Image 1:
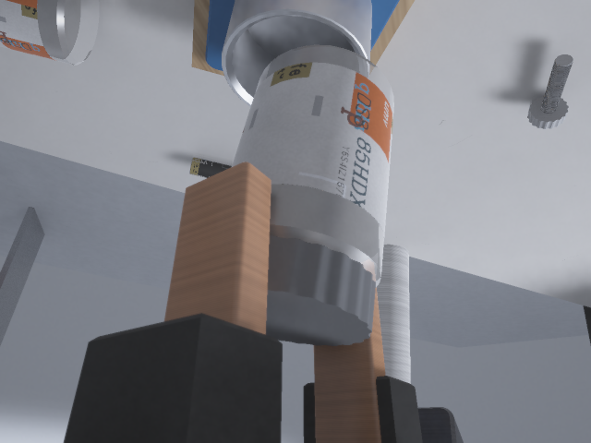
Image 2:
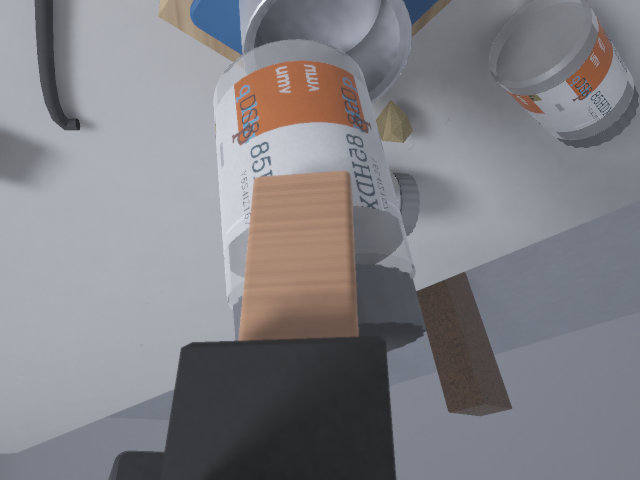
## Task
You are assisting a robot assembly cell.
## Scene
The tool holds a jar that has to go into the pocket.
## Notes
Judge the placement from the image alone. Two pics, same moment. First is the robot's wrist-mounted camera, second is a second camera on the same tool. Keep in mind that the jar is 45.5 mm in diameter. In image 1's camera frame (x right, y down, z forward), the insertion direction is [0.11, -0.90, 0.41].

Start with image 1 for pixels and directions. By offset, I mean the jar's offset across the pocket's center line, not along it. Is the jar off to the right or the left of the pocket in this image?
The right
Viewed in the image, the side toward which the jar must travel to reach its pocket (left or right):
Left
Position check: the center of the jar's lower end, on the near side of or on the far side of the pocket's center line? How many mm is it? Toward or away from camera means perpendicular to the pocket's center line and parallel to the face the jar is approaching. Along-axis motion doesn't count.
Near side, 7.8 mm
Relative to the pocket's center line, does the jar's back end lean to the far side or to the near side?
Near side
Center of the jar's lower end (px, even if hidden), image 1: (325, 100)
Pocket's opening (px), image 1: (294, 75)
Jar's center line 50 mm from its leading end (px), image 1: (300, 229)
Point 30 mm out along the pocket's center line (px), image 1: (285, 142)
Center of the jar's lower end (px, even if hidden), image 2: (290, 98)
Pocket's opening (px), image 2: (328, 56)
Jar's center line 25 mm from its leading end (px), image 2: (301, 166)
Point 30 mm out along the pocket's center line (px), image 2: (343, 123)
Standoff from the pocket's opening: 16.7 mm
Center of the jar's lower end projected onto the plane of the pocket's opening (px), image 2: (285, 62)
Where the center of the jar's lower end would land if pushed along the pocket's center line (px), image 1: (328, 63)
